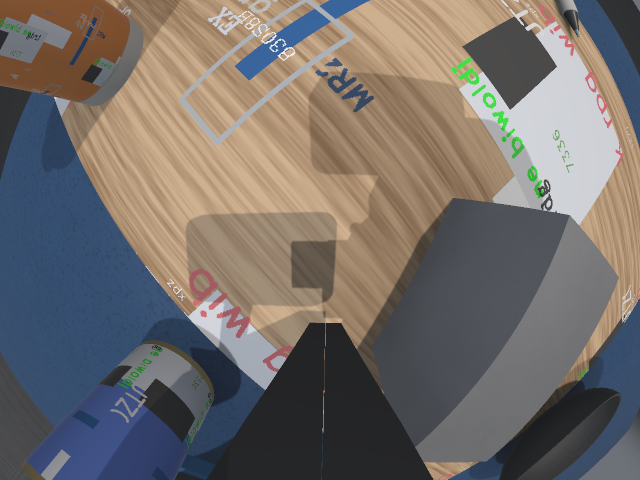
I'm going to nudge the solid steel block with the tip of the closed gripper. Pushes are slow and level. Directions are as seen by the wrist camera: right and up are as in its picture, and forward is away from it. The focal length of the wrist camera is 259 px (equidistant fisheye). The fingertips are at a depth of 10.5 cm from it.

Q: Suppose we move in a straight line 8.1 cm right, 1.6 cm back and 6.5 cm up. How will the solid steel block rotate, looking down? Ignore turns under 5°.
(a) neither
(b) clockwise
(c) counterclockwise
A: b
